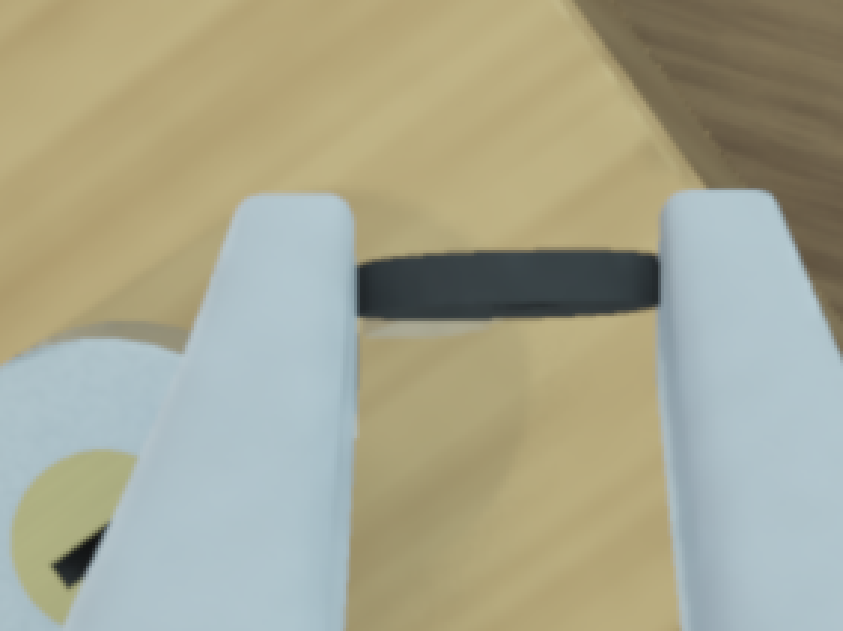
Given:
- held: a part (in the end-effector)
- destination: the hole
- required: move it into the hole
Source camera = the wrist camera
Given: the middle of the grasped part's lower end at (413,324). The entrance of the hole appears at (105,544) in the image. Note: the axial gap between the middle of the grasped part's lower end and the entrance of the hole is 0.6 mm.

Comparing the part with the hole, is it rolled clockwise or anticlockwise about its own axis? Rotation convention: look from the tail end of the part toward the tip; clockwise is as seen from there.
Clockwise

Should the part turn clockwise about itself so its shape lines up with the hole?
No

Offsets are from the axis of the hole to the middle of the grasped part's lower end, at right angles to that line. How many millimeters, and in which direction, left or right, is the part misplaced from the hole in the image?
23 mm, right

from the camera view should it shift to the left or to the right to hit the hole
to the left

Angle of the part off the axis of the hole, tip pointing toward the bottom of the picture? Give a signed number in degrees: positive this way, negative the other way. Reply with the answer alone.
10.2

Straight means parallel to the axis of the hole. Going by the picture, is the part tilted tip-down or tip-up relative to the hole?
tip-down

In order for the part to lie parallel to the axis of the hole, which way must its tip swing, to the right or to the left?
Right

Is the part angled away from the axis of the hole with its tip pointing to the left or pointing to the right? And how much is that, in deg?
13.0 degrees left

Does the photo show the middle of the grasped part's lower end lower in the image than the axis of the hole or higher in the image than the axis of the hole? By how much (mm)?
17 mm higher

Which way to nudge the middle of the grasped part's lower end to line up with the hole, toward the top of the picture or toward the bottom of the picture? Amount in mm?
17 mm down
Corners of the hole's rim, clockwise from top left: (48,564), (142,497), (161,523), (68,590)
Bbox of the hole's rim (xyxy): [48, 497, 161, 590]
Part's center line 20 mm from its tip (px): (459,306)
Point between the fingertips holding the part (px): (507,285)
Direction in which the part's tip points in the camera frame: [-0.17, 0.04, 0.98]
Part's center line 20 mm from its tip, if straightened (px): (391,359)
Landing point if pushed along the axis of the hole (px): (414,323)
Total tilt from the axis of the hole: 16.6 degrees
